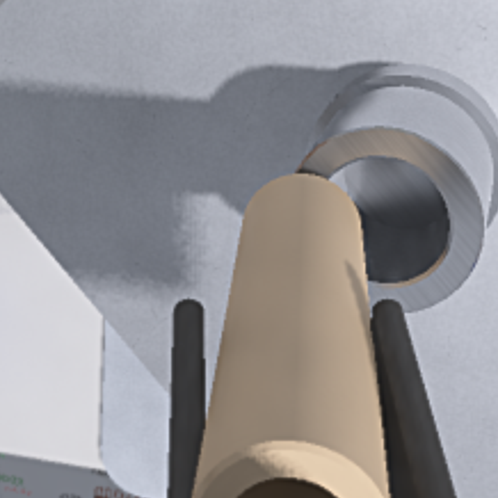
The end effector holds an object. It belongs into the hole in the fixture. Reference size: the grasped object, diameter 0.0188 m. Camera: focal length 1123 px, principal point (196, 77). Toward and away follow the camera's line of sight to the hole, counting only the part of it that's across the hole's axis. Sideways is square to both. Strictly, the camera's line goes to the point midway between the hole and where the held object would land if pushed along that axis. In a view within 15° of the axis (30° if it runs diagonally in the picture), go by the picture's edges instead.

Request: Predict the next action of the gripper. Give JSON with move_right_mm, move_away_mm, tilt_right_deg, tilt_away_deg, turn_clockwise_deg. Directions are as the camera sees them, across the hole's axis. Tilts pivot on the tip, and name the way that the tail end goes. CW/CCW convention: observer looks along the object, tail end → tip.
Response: {"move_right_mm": 10.6, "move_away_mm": -6.0, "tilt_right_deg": -10, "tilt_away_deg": 5, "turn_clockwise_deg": 0}
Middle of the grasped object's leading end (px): (301, 230)
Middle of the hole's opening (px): (381, 222)
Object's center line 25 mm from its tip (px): (298, 296)
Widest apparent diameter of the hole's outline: 136 px
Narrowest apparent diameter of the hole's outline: 123 px
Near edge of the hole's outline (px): (410, 167)
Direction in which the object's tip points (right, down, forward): [0.10, -0.23, 0.97]
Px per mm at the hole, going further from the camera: 5.9
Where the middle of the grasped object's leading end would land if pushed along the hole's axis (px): (305, 222)
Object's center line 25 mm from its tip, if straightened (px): (262, 295)
